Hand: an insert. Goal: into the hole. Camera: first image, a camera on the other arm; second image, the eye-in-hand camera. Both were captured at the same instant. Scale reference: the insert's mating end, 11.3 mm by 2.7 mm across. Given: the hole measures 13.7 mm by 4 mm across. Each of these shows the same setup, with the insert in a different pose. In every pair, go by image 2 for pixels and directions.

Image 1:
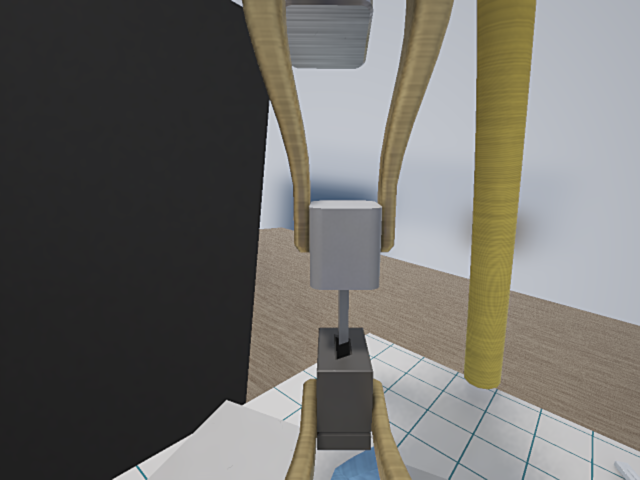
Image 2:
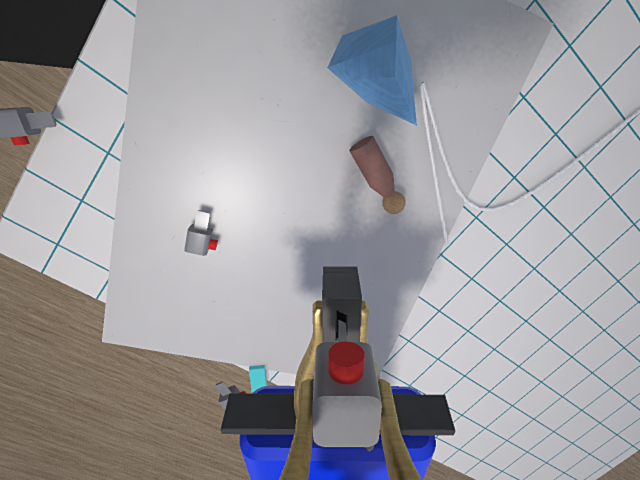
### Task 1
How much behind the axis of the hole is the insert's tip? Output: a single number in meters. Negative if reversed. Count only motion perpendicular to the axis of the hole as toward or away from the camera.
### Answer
0.0000
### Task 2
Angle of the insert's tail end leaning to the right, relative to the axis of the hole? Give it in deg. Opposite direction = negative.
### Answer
0
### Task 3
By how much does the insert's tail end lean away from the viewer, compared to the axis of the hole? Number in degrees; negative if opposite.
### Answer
0

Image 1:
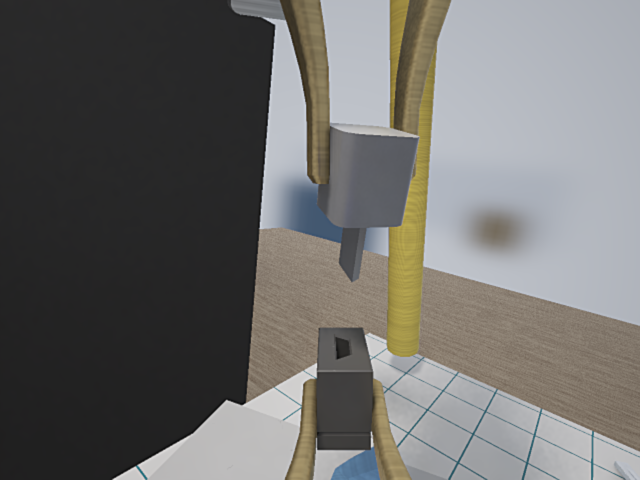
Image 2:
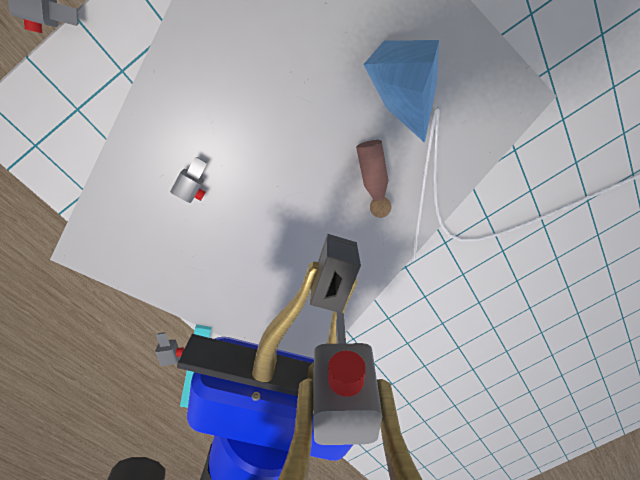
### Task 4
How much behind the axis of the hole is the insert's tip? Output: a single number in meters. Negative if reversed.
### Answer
+0.0005
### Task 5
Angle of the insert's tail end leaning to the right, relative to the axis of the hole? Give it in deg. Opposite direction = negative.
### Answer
+1
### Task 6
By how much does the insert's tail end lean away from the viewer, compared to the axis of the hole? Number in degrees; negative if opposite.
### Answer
+13

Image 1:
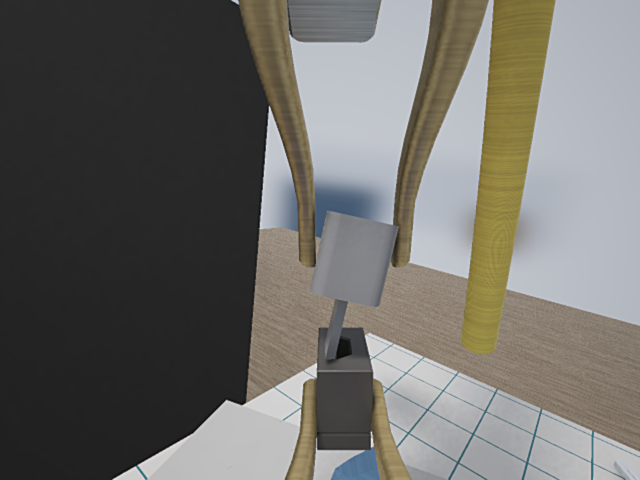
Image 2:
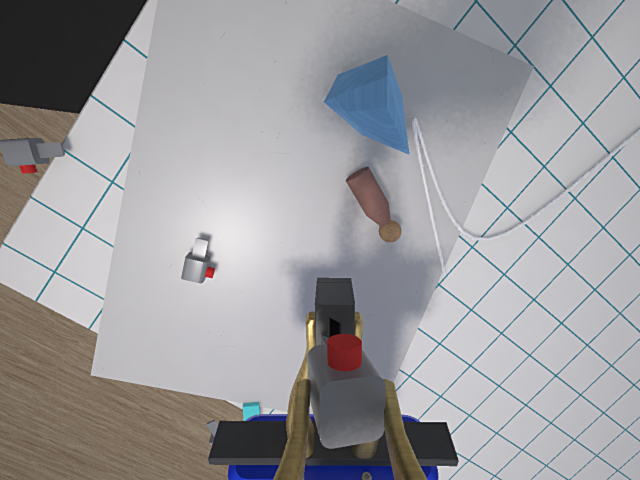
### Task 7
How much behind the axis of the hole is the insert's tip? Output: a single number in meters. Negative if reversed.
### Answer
+0.0051
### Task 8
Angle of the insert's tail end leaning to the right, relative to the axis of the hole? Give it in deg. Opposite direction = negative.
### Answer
+12
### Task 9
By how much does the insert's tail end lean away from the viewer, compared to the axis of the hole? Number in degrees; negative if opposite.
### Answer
-7
